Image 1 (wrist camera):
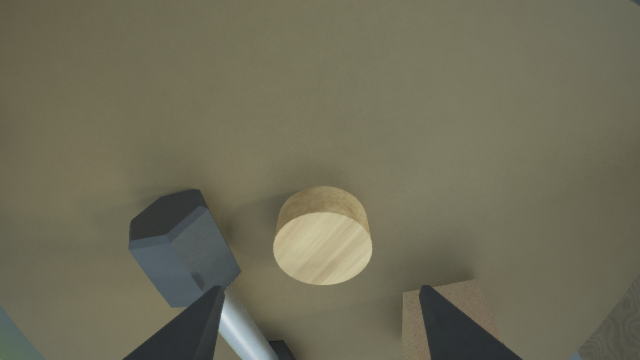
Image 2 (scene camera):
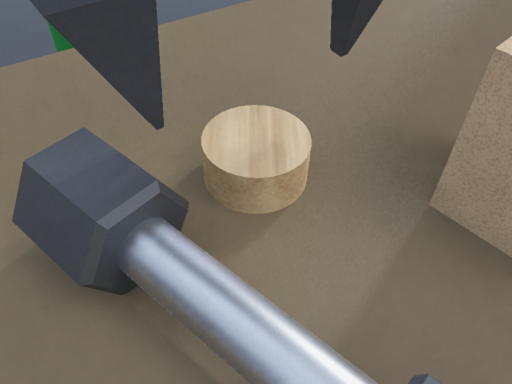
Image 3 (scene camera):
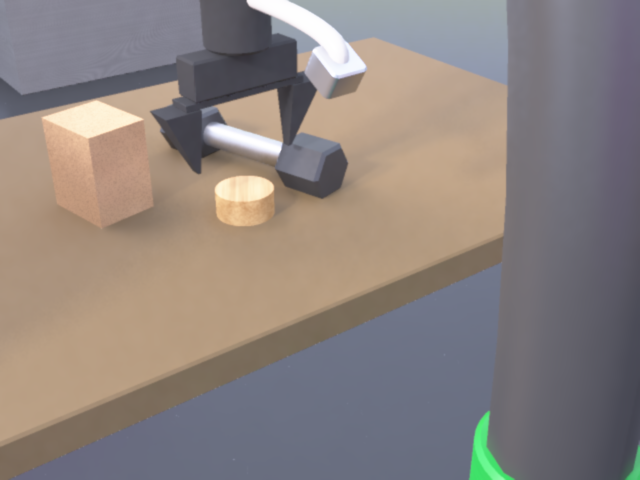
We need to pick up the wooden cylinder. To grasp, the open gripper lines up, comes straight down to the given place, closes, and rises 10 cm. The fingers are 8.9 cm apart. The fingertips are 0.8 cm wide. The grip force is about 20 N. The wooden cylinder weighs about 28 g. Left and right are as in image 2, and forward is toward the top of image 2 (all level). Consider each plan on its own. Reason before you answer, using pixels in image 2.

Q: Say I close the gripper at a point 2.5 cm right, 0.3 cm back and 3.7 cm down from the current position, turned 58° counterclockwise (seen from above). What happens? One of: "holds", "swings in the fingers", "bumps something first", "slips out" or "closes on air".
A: Open fingertips: [296, 100] and [319, 232]
Their height above the table: 1.4 cm
Way in: clear.
The fingers overlap it by 0.9 cm from their tips.
They meet a corner or a slope.
That's too steep for friction to hold.
Answer: slips out

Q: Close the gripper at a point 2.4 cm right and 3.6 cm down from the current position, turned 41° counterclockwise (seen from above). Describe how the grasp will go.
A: Open fingertips: [287, 220] and [319, 95]
Their height above the table: 1.6 cm
Way in: clear.
The fingers overlap it by 0.7 cm from their tips.
They meet a corner or a slope.
That's too steep for friction to hold.
Answer: It slips out as the fingers close.

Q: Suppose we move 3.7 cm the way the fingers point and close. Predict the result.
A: Open fingertips: [169, 190] and [325, 118]
Their height above the table: 1.5 cm
Way in: a finger hits the dumbbell at [165, 185].
Answer: A finger hits the dumbbell on the way in.

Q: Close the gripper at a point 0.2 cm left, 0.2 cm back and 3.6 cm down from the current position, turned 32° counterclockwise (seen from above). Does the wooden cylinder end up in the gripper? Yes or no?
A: Open fingertips: [207, 220] and [283, 100]
Their height above the table: 1.6 cm
Way in: clear.
The fingers overlap it by 0.8 cm from their tips.
Width at the pads: 4.9 cm
Once gripped, the pads press on it head-on.
Weight: about 28 g
Center of mass: [255, 157], 0.2 cm horizontally from the middle of where it's gripped
The pads can hold that.
Answer: Yes

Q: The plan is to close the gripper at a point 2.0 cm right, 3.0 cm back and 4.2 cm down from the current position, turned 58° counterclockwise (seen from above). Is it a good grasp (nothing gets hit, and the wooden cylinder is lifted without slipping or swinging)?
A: Open fingertips: [290, 139] and [313, 295]
Their height above the table: 1.0 cm
Way in: a finger hits the wooden cylinder at [285, 119].
Answer: No
